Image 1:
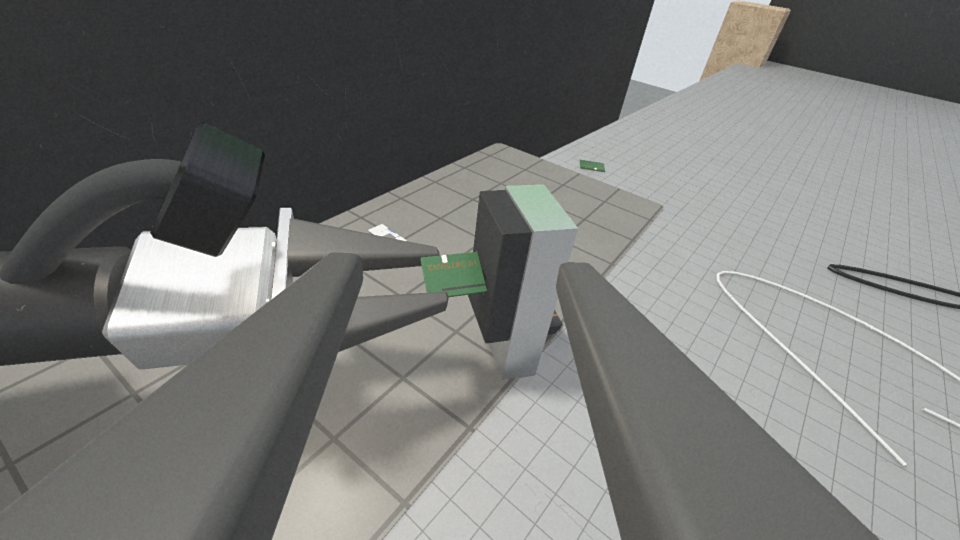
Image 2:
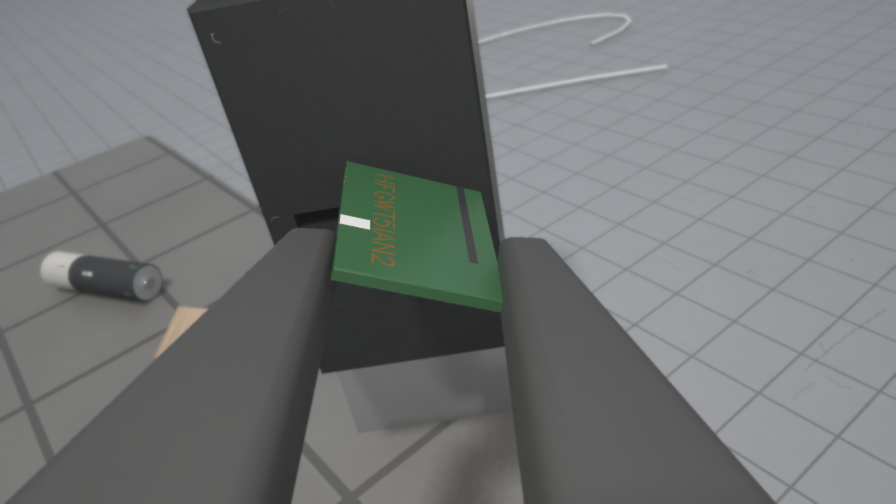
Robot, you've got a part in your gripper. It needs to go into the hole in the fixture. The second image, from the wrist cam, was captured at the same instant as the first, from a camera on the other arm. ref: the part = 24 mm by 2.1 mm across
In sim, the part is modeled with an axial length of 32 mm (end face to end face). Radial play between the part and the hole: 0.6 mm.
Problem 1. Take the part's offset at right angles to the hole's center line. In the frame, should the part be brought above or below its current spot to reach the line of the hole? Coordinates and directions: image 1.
Above
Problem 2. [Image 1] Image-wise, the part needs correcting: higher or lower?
Higher
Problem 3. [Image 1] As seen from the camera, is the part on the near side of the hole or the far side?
near
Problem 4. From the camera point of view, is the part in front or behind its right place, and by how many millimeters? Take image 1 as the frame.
In front, 12 mm
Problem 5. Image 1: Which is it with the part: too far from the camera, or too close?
Too close to the camera, 12 mm.
